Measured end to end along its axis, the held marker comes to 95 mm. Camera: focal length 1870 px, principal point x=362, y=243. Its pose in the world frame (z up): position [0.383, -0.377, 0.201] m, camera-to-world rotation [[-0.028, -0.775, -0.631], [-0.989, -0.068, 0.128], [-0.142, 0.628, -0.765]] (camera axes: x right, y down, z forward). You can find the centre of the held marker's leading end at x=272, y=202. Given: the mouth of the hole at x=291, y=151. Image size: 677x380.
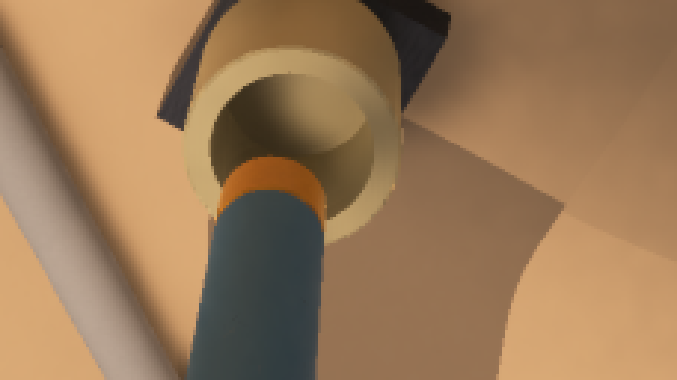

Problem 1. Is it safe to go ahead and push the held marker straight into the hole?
Yes. It's lined up and straight, so guide it straight in.
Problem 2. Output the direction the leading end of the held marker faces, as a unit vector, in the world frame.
[-0.24, 0.14, -0.96]
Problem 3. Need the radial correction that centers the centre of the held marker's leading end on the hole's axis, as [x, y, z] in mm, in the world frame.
[-1.2, -1.3, 0.1]
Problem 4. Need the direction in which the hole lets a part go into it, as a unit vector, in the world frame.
[-0.24, 0.14, -0.96]
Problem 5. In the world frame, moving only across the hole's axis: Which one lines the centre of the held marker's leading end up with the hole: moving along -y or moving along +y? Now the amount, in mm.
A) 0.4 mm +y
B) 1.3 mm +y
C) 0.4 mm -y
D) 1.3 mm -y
D
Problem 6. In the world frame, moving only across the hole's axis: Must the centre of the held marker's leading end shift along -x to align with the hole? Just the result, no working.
yes
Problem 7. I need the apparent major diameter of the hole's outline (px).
165 px
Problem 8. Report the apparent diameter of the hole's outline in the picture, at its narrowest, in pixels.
152 px
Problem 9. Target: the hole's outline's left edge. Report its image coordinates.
x=209, y=141
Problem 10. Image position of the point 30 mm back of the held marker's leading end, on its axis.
x=256, y=336
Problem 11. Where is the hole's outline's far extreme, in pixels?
x=282, y=225
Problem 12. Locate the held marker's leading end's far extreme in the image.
x=268, y=241
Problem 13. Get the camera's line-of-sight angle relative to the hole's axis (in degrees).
23°
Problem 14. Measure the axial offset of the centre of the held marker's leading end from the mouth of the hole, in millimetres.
17.0 mm
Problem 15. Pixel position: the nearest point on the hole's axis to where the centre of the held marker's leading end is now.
x=285, y=212
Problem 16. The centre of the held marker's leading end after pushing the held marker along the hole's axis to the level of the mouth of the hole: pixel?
x=280, y=141
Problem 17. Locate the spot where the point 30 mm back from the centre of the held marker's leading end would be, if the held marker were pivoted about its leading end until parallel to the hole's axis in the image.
x=255, y=336
